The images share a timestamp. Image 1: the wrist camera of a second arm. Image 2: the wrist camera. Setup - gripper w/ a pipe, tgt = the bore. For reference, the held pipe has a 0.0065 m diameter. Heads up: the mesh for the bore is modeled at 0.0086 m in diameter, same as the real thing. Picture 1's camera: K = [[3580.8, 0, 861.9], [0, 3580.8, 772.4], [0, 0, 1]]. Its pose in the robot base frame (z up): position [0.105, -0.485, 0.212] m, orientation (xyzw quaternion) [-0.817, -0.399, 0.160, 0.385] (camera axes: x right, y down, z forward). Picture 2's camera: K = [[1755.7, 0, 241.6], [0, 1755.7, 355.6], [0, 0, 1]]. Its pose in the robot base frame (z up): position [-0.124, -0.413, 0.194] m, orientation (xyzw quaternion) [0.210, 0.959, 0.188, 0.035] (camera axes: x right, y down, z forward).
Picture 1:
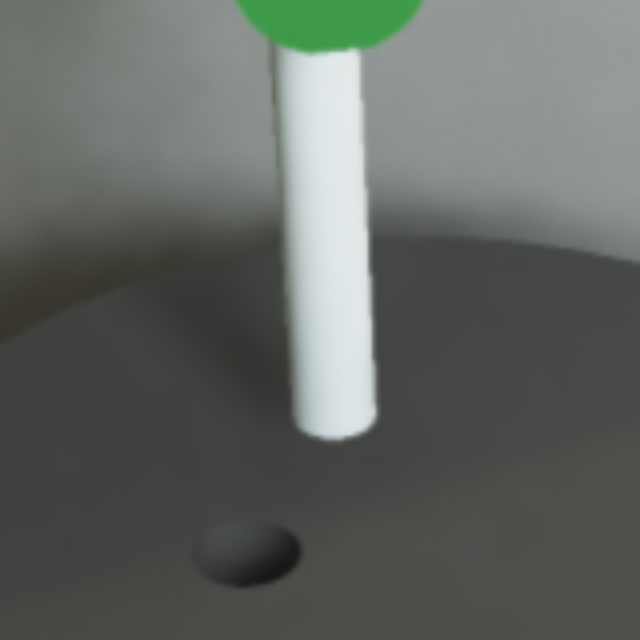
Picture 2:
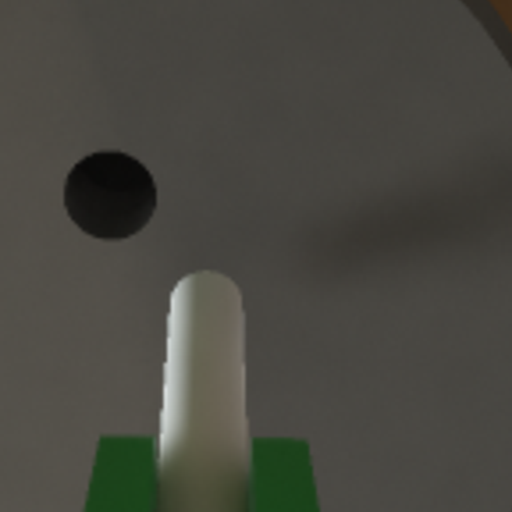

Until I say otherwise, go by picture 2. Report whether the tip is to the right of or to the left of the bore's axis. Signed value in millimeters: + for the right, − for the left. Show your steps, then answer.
Tip at [206, 304], bore at [110, 195]
Gap along the axis ≈ 6.1 mm
Pushed straight in, it lands at [206, 282]
Its miss has a component of 104.9 px to the right
Scale that way ≈ 10.77 px/mm
Offset = 104.9 / 10.77 = 9.7 mm
=> 9.7
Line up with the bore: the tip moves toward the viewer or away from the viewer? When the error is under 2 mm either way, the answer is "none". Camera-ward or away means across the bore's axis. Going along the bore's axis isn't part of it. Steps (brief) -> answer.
Picture 2: tip at [206, 304], bore at [110, 195]
Picture 1: tip at [334, 414], bore at [246, 553]
Let g be the gap along the axis, d the offset away from picture 2's camera, and s the offset to the right in picture 2
s ≈ 9.7 mm
In picture 2 it looks 7.9 mm out along the axis: 0.3 g + 0.95 d - 0.1 s = 7.9
In picture 1 it looks 10.6 mm out along the axis: 0.8 g - 0.02 d + 0.6 s = 10.6
Solving: g = 6.2 mm, d = 7.4 mm
=> toward
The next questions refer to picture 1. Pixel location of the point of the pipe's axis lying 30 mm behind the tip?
[315, 82]
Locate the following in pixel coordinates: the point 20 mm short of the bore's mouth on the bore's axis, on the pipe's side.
[228, 341]
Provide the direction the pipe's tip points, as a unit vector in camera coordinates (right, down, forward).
[-0.05, 0.76, 0.65]
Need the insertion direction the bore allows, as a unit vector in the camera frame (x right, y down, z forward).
[-0.05, 0.76, 0.65]
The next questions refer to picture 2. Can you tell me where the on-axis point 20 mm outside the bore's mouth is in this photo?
[96, 267]
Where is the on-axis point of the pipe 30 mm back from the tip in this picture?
[203, 446]
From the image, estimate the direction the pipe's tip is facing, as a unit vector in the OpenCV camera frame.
[-0.01, -0.38, 0.92]
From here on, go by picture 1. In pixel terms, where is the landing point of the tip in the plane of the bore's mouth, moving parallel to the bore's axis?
[338, 476]
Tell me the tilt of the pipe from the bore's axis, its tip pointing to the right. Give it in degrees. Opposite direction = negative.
0
